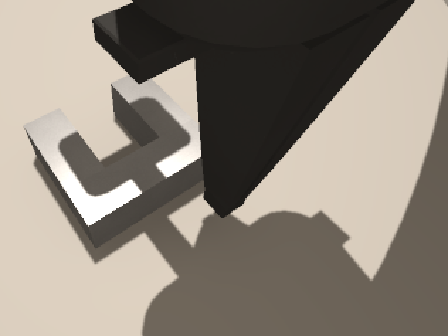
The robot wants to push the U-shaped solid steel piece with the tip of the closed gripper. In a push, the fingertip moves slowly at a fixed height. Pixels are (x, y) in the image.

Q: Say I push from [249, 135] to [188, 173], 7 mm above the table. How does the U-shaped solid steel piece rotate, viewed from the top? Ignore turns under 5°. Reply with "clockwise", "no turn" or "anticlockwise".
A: clockwise
